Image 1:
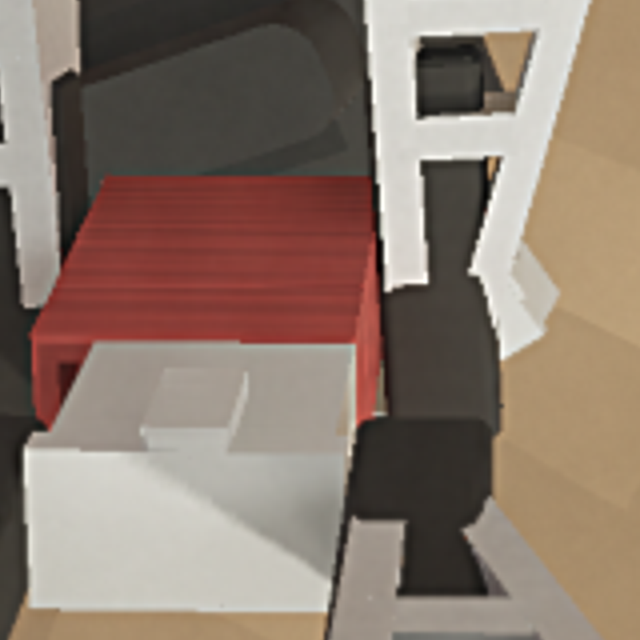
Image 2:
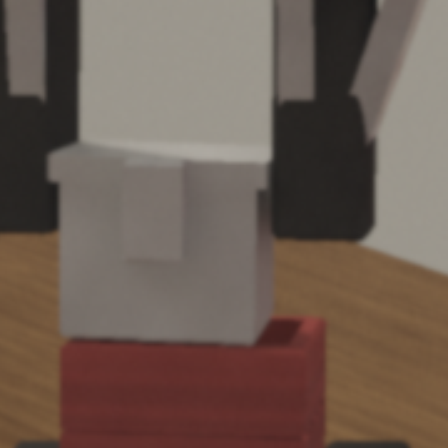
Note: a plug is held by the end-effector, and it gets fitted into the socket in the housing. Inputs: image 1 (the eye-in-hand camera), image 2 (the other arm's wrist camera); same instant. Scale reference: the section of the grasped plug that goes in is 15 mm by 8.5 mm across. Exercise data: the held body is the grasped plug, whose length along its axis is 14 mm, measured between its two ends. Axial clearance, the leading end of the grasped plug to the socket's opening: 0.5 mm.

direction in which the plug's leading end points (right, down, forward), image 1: [0.01, -0.22, 0.98]
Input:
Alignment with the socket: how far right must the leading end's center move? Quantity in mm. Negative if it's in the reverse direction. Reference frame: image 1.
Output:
-1.4
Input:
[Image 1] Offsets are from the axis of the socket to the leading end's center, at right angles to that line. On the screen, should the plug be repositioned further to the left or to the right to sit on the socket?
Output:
It should be repositioned further to the left.
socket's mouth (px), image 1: (195, 433)
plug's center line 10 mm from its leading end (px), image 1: (199, 493)
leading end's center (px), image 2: (169, 327)
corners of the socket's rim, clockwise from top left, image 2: (86, 338), (120, 314), (305, 319), (288, 344)
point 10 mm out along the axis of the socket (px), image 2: (201, 205)
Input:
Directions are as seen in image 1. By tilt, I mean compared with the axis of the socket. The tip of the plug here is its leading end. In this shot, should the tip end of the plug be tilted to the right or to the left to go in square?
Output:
It should be tilted to the left.
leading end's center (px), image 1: (227, 408)
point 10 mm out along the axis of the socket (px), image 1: (168, 528)
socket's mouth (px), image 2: (200, 328)
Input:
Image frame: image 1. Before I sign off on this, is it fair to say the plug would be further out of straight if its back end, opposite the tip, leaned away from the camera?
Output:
No
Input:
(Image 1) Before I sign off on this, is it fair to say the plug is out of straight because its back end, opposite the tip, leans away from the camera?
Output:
No
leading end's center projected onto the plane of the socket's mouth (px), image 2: (169, 333)
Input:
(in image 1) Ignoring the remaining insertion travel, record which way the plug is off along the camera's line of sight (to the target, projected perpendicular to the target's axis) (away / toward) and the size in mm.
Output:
Toward, 2.4 mm
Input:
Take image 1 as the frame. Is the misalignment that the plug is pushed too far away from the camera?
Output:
No
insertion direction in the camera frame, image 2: [-0.01, 1.00, 0.05]
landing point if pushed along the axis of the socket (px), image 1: (229, 404)
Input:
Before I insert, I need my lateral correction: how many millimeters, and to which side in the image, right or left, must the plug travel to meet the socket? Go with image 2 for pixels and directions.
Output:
2.4 mm, right
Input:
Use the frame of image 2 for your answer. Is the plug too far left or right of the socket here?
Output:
left
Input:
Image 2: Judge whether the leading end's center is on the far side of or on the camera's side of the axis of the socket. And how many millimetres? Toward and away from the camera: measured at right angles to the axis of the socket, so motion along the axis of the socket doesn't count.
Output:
1.4 mm to the camera's side
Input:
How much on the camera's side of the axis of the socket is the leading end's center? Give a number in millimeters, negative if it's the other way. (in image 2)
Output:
1.4
